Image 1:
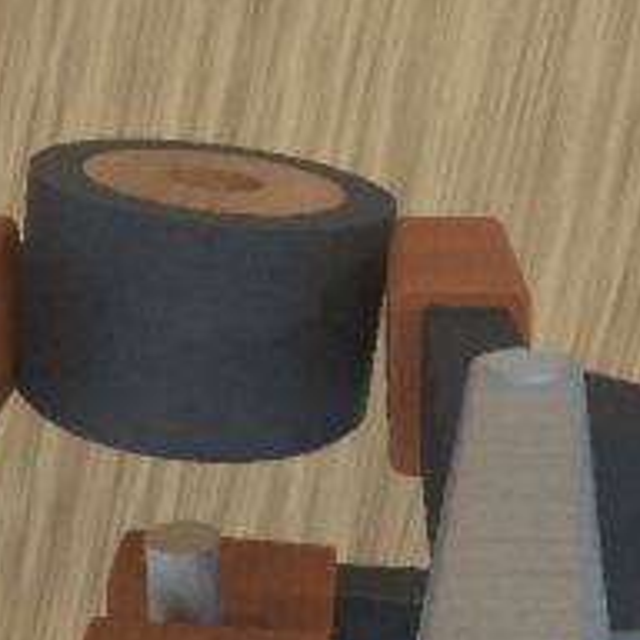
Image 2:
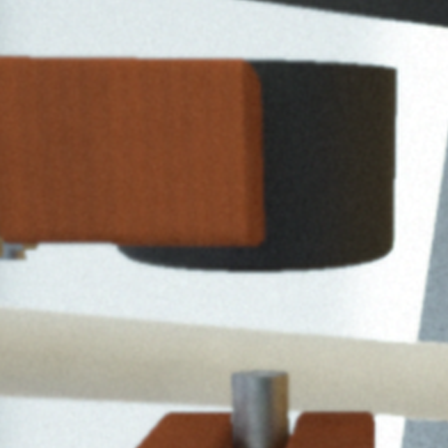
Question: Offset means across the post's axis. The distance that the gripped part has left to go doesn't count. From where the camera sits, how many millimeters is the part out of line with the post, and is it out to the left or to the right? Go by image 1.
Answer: 1.4 mm, to the right

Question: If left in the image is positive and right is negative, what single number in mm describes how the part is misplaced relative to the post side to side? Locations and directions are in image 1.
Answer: -1.4 mm

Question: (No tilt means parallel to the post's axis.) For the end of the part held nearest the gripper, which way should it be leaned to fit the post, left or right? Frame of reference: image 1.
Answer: left

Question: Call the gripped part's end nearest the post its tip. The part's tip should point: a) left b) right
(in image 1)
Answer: b

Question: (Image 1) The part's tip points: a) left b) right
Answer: a
